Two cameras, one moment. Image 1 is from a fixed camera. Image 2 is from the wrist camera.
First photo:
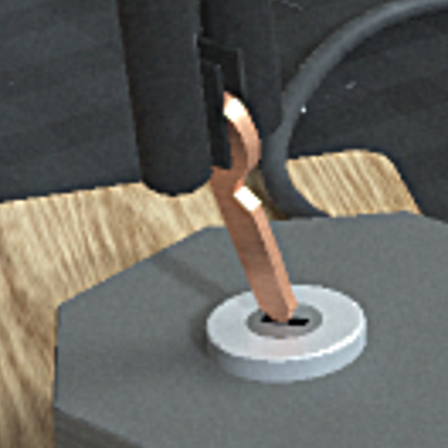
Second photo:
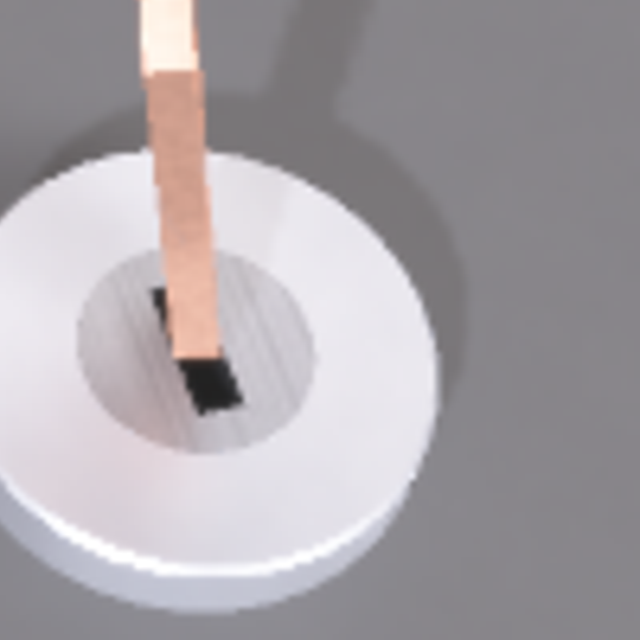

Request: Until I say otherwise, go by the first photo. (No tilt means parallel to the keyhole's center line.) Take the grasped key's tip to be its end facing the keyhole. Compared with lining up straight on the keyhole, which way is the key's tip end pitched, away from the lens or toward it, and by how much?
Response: Away from the lens, 2°
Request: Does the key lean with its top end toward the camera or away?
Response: toward
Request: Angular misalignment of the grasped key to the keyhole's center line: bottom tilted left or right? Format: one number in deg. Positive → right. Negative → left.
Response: +15
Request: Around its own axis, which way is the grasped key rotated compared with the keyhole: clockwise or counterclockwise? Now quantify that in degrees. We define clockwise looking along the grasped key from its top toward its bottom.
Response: Clockwise, 19 deg
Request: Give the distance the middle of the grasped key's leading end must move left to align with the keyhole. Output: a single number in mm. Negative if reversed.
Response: 0.0
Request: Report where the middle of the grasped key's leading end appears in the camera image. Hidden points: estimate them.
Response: (284, 317)
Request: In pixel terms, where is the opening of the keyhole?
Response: (284, 320)
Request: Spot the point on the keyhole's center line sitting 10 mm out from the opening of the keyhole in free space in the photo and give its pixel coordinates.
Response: (281, 274)
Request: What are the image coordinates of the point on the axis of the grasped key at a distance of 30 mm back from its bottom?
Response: (232, 186)
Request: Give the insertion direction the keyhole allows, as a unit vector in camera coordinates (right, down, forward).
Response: [0.08, 0.84, 0.54]
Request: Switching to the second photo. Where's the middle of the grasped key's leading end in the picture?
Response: (197, 342)
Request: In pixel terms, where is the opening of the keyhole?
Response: (196, 347)
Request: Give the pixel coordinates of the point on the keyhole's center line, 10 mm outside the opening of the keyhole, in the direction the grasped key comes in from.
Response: (221, 257)
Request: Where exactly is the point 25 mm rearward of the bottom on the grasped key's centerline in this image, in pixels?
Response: (169, 33)
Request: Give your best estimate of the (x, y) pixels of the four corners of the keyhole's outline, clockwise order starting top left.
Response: (148, 290), (195, 280), (245, 405), (197, 416)
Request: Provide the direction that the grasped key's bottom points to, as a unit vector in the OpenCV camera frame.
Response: [0.08, 0.72, 0.69]
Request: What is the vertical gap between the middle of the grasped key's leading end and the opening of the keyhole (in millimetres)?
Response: 0.7 mm
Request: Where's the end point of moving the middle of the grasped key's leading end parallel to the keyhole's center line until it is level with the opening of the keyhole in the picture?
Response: (196, 347)
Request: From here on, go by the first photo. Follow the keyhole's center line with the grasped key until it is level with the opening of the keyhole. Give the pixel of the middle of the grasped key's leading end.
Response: (284, 320)
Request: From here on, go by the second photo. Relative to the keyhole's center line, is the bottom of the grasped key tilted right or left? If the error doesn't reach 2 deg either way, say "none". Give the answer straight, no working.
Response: Right
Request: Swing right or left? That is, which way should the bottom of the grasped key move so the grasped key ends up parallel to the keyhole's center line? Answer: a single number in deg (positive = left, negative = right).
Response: +14
